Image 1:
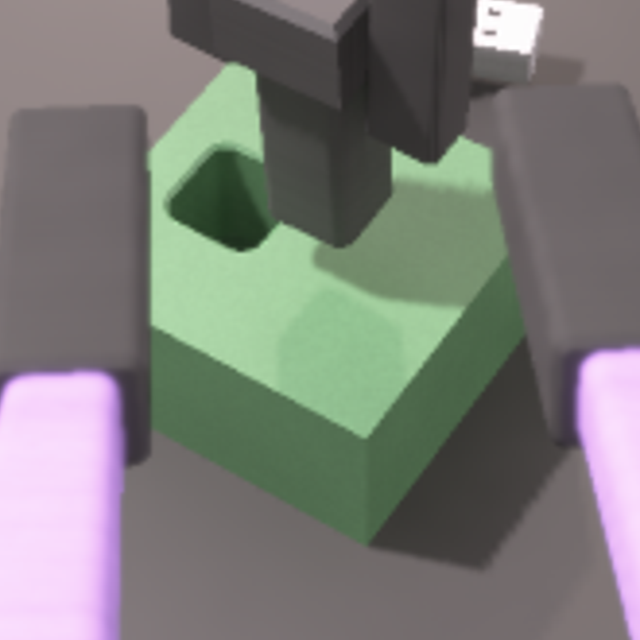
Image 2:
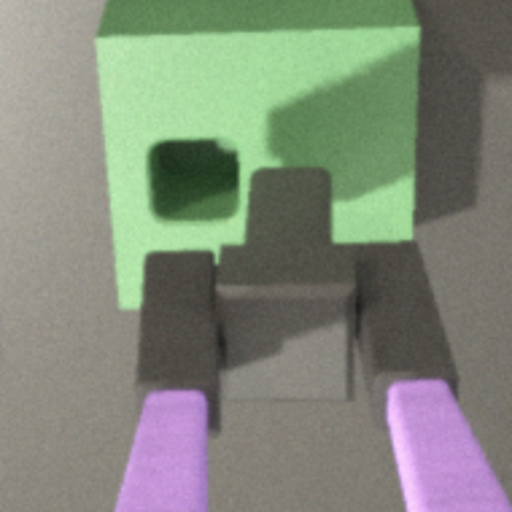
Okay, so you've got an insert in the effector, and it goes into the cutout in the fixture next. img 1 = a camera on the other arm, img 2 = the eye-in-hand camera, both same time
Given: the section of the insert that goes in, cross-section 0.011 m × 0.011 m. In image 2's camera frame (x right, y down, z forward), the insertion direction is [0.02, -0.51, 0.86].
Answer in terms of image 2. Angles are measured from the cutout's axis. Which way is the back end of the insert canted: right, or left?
It's canted left.
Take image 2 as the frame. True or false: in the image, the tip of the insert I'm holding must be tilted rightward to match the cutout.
False
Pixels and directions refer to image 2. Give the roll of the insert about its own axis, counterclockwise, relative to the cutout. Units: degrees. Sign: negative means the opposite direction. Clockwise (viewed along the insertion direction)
0.0
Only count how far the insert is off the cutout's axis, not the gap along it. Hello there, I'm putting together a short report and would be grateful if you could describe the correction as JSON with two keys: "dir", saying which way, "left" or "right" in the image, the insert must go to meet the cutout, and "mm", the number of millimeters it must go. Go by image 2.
{"dir": "left", "mm": 13}
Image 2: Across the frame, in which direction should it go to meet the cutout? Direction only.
left
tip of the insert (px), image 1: (330, 200)
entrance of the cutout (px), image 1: (234, 196)
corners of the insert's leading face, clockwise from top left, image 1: (316, 149), (399, 187), (345, 253), (261, 213)
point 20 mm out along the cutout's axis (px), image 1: (226, 79)
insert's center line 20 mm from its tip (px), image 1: (321, 76)
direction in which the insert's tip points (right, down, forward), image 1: [0.09, 0.64, 0.77]
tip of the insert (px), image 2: (291, 204)
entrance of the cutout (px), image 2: (195, 182)
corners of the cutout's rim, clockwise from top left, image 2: (147, 142), (238, 139), (241, 221), (153, 223)
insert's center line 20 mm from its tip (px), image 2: (288, 275)
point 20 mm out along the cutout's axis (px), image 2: (189, 249)
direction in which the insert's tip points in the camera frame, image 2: [0.06, -0.51, 0.86]
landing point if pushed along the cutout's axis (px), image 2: (289, 179)
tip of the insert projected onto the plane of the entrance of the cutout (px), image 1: (331, 244)
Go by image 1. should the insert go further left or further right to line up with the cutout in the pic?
further left
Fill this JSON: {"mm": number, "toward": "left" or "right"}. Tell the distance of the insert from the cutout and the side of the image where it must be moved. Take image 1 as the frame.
{"mm": 11, "toward": "left"}
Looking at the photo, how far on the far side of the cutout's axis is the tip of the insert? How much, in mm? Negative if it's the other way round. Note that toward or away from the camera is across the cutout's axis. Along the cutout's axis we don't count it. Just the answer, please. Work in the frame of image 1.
-8
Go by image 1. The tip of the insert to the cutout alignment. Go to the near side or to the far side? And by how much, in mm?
8 mm to the far side
